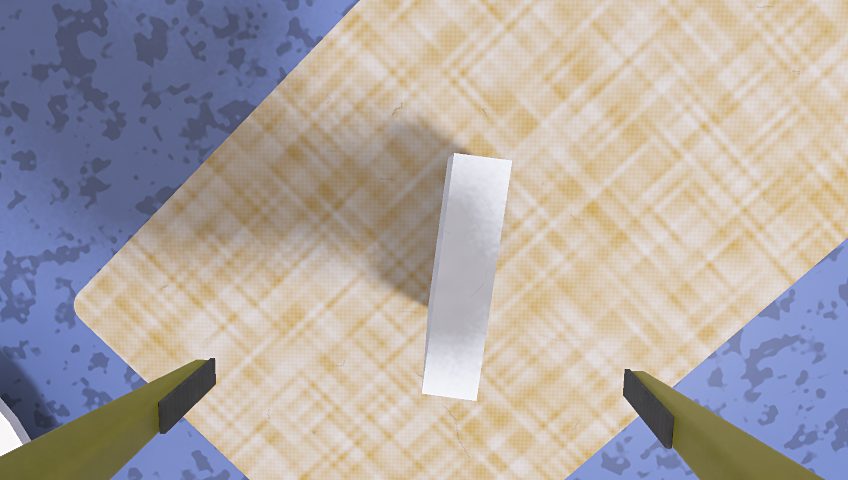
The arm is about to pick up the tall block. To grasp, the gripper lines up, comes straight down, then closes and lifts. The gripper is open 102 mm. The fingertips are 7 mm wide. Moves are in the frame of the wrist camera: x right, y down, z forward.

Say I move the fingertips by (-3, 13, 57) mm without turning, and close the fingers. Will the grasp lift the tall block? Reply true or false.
false

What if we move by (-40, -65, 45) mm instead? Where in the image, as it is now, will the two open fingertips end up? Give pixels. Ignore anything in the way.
(147, 146) and (452, 151)

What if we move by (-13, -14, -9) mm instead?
(144, 320) and (579, 331)

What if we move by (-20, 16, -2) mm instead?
(132, 436) and (544, 448)
